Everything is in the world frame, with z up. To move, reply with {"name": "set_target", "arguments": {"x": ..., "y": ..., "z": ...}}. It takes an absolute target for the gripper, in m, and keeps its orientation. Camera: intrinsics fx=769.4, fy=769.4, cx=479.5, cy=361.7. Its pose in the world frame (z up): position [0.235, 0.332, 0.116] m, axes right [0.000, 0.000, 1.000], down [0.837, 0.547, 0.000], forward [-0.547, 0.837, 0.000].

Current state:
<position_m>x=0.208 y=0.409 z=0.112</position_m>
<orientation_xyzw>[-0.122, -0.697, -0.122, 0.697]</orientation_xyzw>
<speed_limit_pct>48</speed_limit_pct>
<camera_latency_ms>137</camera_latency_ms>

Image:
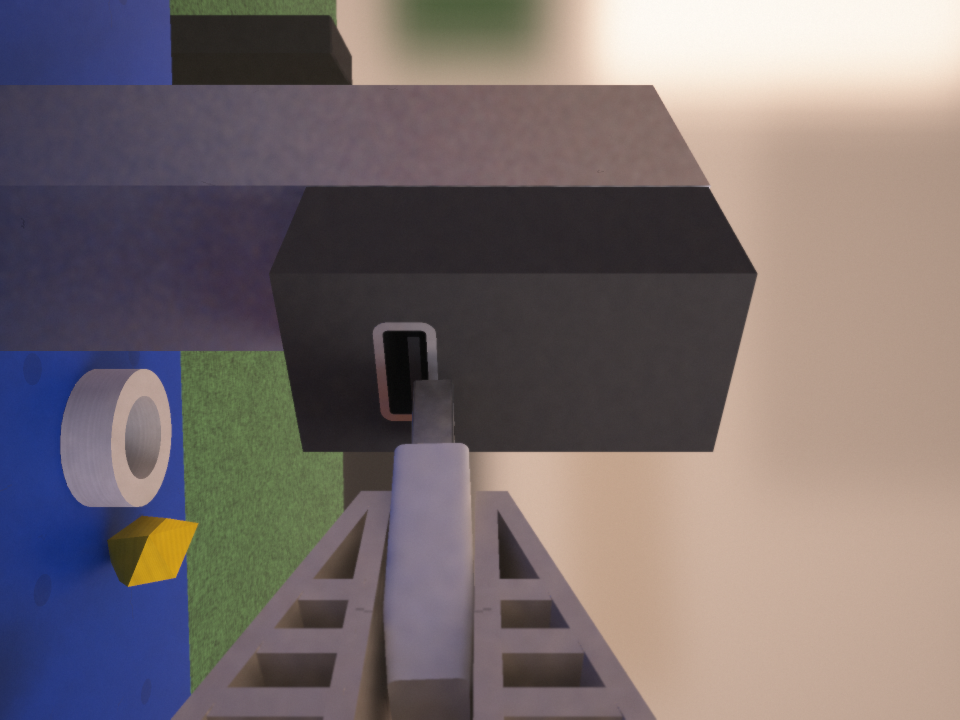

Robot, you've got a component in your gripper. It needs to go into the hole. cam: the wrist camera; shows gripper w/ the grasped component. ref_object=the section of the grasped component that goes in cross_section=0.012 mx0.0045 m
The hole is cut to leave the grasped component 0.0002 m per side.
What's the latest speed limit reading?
48%
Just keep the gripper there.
{"name": "set_target", "arguments": {"x": 0.208, "y": 0.409, "z": 0.112}}
